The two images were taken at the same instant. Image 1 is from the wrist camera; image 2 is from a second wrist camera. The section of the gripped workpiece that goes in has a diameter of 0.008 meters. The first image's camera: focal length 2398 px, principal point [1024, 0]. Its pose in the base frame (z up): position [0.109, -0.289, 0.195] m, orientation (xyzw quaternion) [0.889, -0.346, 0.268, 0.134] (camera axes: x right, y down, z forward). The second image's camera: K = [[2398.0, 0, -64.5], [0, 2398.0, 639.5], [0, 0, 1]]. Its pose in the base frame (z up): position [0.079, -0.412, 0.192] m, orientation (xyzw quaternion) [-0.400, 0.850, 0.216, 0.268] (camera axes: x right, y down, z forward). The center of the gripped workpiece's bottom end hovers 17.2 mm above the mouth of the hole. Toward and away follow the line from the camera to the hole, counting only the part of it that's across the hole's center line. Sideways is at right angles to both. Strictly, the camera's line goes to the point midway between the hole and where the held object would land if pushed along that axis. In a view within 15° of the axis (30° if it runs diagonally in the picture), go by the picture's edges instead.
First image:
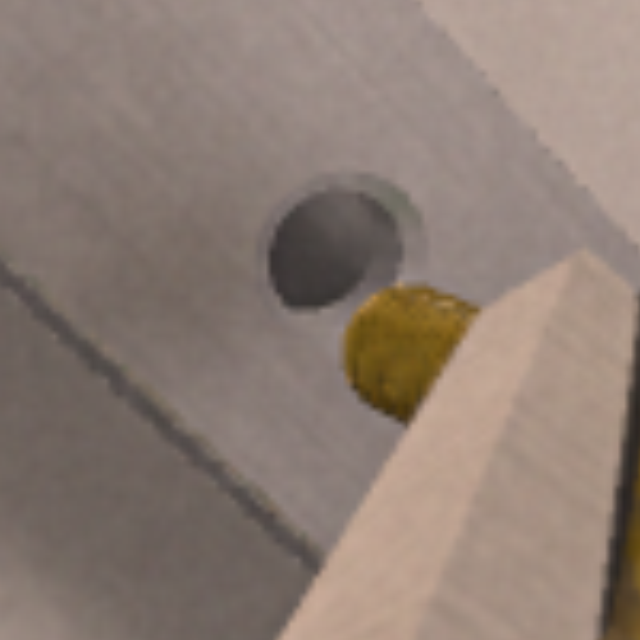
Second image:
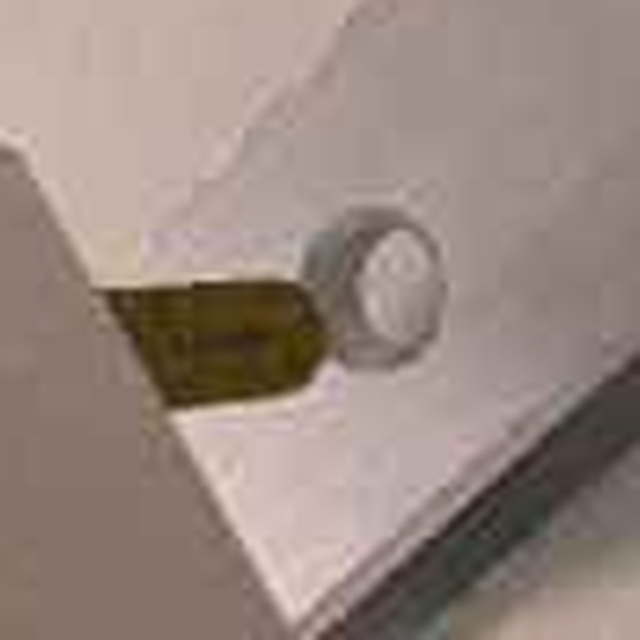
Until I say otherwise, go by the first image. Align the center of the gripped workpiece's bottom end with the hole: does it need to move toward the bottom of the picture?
No
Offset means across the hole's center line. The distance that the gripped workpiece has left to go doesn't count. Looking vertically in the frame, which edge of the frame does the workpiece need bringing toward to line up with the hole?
The top edge
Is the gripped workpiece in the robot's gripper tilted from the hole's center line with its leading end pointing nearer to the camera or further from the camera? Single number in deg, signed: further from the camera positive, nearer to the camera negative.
0
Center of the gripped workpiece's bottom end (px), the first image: [401, 346]
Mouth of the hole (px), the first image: [343, 259]
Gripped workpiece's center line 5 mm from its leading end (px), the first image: [432, 361]
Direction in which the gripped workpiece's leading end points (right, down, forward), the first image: [-0.57, -0.05, 0.82]
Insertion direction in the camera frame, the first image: [-0.57, -0.05, 0.82]
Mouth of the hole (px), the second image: [370, 291]
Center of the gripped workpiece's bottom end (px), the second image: [277, 337]
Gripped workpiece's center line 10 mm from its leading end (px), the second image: [193, 346]
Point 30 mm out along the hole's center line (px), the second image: [132, 310]
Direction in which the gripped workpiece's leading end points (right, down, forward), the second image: [0.63, -0.15, 0.76]
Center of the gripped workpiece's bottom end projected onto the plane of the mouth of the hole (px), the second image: [404, 323]
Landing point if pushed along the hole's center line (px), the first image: [309, 302]
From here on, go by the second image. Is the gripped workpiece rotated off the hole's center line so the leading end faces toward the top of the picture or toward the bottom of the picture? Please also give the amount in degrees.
0 deg
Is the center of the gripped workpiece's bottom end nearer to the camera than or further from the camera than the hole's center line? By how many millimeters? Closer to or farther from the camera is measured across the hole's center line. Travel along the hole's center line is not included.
2.5 mm nearer
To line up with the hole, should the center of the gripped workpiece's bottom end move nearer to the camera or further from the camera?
Further
